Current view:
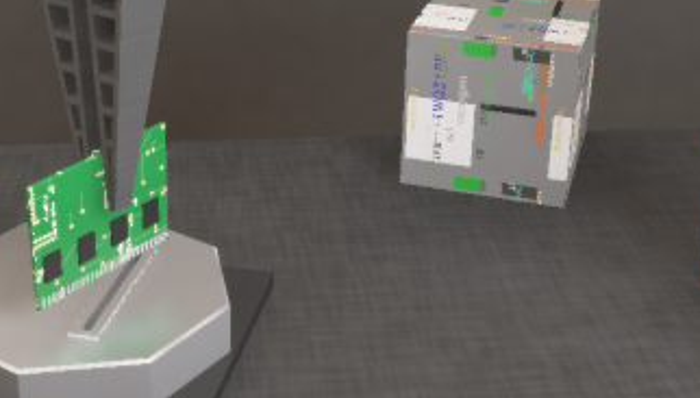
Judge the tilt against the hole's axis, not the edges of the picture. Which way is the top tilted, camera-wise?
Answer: Toward the camera.
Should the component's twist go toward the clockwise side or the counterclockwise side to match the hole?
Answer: counterclockwise
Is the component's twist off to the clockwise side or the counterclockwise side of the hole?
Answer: clockwise
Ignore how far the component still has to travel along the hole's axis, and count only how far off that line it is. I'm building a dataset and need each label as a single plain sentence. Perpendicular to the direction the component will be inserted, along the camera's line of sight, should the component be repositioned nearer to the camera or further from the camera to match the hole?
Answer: It should be repositioned further from the camera.
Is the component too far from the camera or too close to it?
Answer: Too close to the camera, by 8.6 mm.
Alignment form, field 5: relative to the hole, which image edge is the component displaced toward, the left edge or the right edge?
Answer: Left edge
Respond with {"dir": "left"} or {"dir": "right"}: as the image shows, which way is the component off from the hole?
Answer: {"dir": "left"}
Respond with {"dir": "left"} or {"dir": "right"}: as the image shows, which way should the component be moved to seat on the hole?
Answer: {"dir": "right"}
